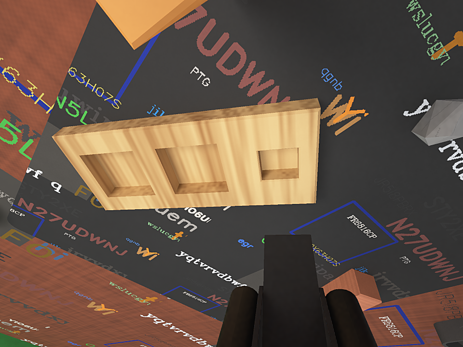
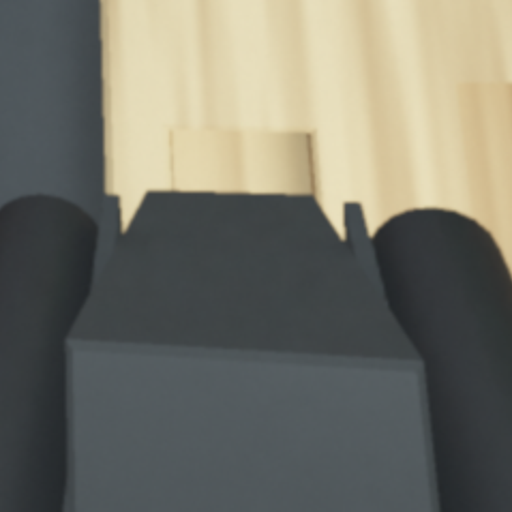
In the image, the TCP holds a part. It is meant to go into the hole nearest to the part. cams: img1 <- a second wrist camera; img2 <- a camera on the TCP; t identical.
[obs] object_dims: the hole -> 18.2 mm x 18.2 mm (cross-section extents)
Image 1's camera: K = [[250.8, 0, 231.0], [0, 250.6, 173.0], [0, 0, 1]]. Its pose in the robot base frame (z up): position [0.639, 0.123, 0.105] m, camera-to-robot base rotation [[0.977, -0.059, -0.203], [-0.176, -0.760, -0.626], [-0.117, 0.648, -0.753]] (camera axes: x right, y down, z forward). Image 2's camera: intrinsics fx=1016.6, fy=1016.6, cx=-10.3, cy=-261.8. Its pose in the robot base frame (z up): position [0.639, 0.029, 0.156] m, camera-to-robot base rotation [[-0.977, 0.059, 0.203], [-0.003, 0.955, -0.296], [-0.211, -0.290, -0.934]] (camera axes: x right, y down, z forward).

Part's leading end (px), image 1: [288, 247]
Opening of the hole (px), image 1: [279, 166]
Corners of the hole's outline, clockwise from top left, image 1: [257, 151], [298, 148], [299, 179], [261, 181]
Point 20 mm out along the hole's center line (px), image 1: [280, 196]
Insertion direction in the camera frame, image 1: [0.12, -0.65, 0.75]
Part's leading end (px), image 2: [234, 280]
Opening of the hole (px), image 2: [243, 207]
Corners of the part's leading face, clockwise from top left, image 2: [147, 188], [312, 193], [328, 381], [154, 369]
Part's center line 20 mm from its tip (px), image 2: [237, 341]
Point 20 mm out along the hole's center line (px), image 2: [247, 232]
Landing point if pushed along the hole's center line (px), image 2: [229, 208]
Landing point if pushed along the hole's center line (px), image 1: [283, 165]

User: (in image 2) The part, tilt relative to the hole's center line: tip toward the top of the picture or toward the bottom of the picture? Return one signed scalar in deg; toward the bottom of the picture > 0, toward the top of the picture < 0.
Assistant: 0

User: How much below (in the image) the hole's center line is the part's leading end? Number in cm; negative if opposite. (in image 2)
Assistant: 0.0

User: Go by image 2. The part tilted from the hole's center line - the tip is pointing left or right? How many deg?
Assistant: 0°

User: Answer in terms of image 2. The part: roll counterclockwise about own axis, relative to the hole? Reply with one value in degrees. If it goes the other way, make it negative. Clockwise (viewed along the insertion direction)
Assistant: 0

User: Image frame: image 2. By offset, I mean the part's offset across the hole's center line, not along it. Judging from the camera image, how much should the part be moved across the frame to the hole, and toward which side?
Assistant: 2 mm toward the right

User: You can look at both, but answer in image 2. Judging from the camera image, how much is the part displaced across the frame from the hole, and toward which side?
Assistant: 2 mm toward the left

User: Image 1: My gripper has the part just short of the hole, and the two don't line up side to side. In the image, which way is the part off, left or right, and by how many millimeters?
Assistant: Right, 2 mm

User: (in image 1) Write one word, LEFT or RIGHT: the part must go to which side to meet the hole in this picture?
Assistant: LEFT

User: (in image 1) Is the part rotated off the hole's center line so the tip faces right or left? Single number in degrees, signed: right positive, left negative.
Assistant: 0
